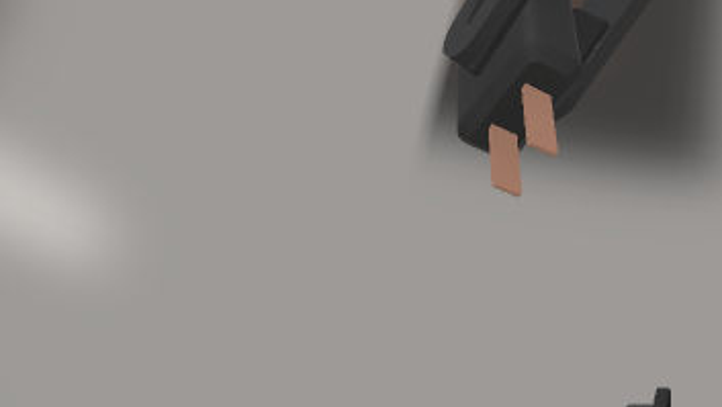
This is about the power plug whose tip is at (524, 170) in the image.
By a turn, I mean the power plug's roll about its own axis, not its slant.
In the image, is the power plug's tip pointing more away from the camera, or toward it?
toward
